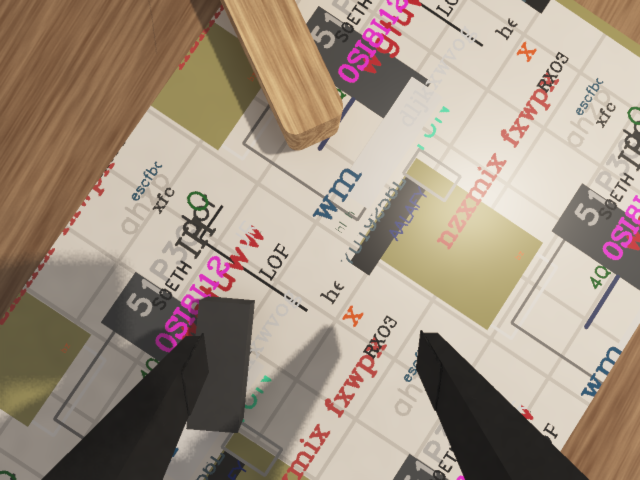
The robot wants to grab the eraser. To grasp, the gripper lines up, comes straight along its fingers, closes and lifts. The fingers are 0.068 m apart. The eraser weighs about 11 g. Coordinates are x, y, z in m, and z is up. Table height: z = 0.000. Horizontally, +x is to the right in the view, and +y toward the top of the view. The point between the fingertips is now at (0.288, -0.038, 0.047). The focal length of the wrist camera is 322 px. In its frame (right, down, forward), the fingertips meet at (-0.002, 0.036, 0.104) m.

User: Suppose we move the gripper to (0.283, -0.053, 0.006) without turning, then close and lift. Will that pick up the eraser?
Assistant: No.

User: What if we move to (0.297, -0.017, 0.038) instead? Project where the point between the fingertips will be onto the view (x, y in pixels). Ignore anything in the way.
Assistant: (340, 281)
